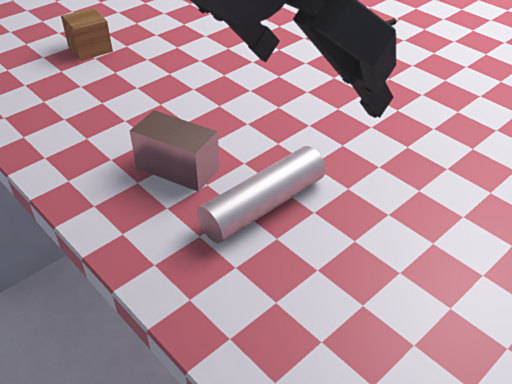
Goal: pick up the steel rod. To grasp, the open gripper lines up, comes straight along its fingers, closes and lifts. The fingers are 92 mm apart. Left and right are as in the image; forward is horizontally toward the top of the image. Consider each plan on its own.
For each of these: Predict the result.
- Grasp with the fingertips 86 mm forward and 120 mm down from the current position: The fingers miss it, and close on air.
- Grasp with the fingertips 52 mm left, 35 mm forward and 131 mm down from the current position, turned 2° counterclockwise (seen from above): The fingers miss it, and close on air.
